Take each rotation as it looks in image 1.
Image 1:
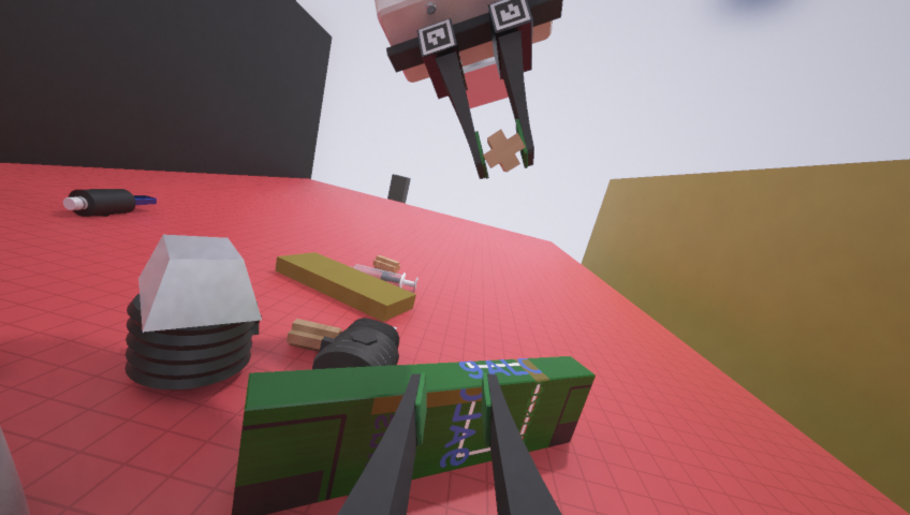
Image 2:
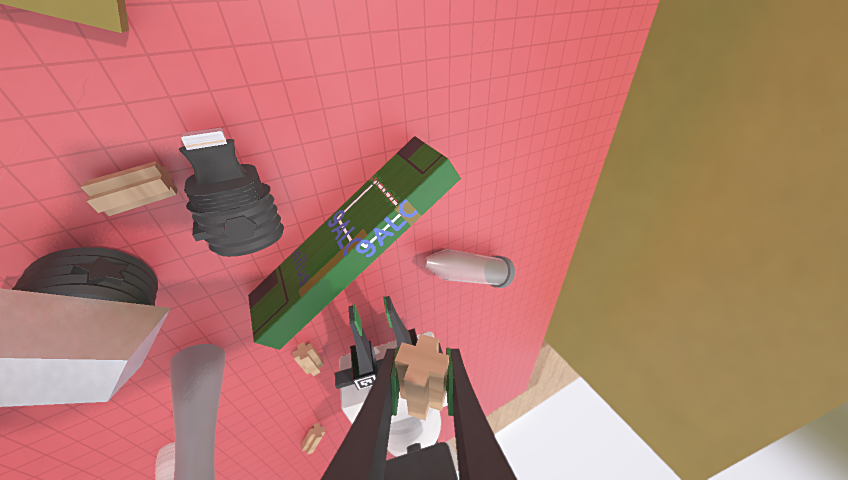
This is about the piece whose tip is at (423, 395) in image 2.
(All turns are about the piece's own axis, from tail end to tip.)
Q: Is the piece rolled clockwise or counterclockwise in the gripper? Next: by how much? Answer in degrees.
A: 16.7 degrees counterclockwise

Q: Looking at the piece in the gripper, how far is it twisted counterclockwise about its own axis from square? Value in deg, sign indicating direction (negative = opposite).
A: 16.7
